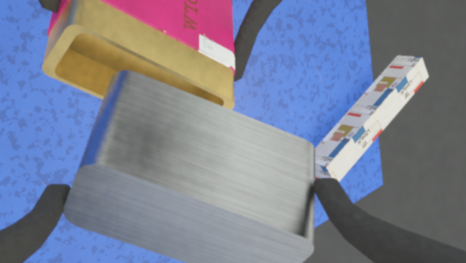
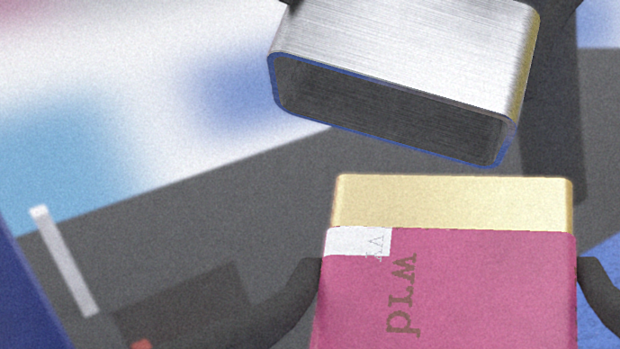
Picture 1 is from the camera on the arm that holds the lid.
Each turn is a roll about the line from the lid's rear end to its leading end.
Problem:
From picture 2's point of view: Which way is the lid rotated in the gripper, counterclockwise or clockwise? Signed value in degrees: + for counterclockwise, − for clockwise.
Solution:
22
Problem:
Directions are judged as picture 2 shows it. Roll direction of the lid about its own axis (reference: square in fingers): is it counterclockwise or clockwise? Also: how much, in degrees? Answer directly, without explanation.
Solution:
counterclockwise, 22°
